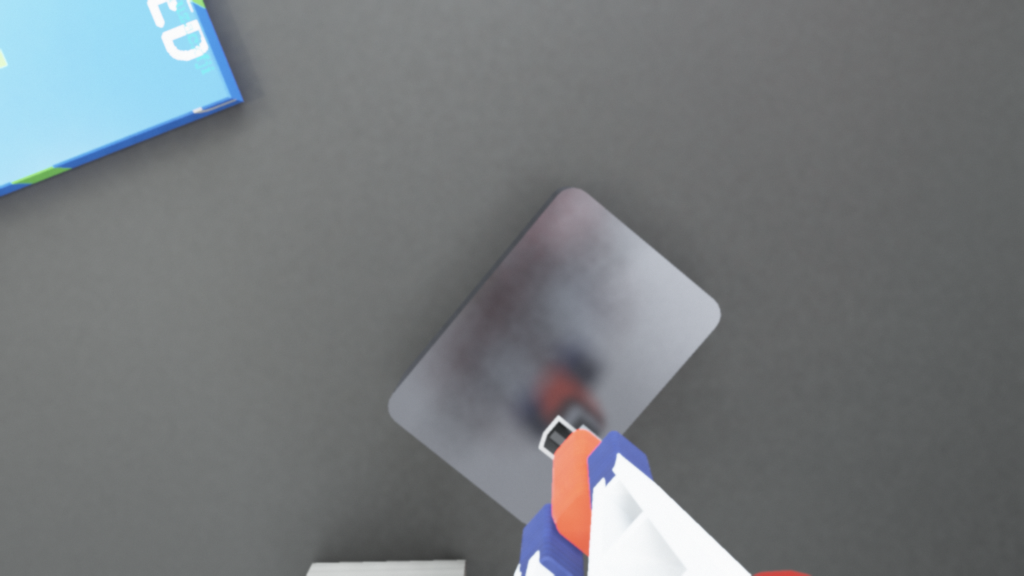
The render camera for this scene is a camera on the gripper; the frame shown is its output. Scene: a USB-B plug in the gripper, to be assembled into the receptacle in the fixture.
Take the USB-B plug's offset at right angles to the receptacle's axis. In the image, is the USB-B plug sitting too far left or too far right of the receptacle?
Right
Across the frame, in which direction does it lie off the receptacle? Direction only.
right
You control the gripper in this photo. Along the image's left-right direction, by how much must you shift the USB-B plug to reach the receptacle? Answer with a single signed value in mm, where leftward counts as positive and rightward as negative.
+6.0 mm
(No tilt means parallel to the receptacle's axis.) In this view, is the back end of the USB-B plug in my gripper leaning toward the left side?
Yes
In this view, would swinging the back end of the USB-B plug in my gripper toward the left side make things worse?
Yes
